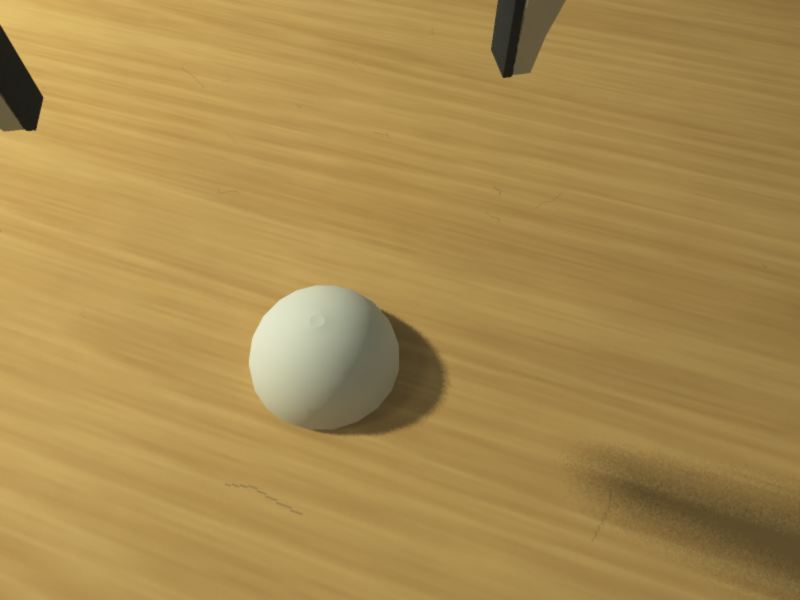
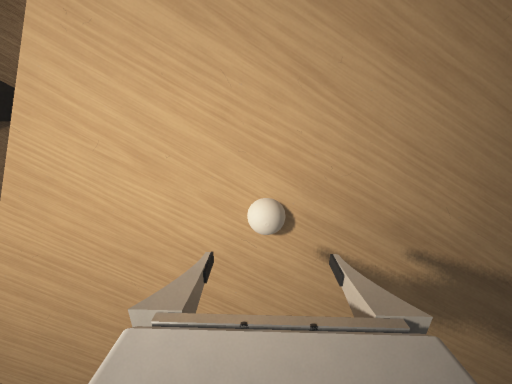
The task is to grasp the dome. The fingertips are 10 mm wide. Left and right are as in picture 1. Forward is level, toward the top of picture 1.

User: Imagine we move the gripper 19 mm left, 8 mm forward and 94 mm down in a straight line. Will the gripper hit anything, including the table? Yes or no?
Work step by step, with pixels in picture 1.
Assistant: Path of the gripper's tip: (276, 88) to (270, 302)
Height above the table: 101 mm to 7 mm
Nothing is in the way.
Answer: No
